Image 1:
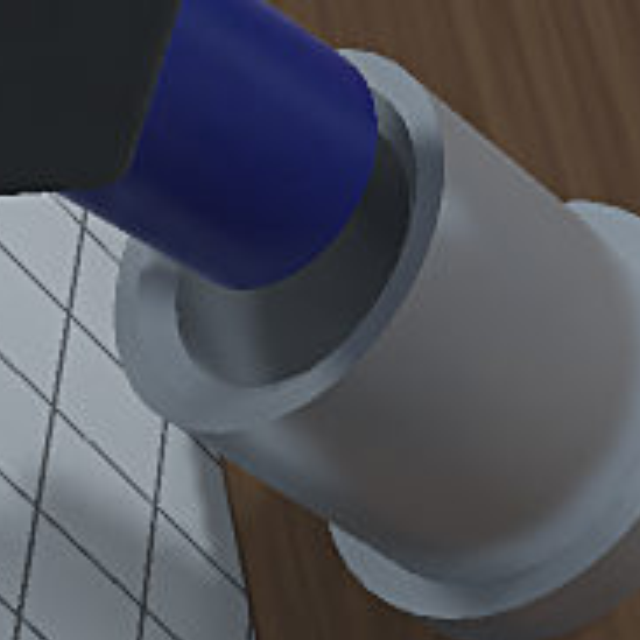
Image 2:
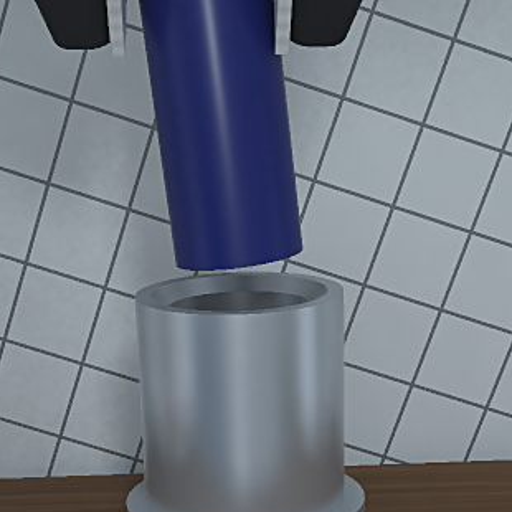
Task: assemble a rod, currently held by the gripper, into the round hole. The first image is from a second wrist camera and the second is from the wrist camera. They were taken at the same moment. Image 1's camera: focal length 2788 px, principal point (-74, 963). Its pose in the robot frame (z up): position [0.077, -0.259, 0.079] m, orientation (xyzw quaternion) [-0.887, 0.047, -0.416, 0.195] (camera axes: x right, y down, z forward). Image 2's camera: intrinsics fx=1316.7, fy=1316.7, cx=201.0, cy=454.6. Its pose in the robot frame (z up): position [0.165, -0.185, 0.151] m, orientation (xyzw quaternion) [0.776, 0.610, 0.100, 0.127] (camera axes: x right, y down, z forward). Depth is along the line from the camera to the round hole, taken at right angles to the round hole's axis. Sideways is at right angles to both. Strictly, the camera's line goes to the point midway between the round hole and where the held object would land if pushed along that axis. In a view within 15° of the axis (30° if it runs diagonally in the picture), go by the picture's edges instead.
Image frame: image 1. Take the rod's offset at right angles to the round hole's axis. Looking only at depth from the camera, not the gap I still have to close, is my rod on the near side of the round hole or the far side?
It's on the near side.

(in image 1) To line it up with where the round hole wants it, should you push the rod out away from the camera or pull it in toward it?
Push out

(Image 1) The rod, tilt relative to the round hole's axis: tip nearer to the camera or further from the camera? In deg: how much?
5° further

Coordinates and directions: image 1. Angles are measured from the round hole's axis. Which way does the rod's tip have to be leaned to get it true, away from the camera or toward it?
Toward

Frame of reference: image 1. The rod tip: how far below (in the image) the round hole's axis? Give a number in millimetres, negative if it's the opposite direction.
-3

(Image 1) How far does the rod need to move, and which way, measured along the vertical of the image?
3 mm toward the bottom

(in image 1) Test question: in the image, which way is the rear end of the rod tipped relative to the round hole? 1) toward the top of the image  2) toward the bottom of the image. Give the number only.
2
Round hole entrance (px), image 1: (271, 240)
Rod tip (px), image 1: (272, 168)
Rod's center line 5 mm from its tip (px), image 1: (209, 128)
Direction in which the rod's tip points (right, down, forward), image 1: [0.68, 0.17, 0.72]
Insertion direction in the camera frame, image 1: [0.69, 0.26, 0.68]
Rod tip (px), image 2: (239, 256)
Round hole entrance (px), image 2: (238, 291)
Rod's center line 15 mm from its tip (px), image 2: (218, 93)
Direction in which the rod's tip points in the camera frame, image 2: [0.13, 0.94, 0.31]
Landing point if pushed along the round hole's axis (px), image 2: (240, 298)
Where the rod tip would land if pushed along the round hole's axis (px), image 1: (321, 205)

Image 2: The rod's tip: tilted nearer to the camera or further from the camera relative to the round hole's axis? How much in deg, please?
0°
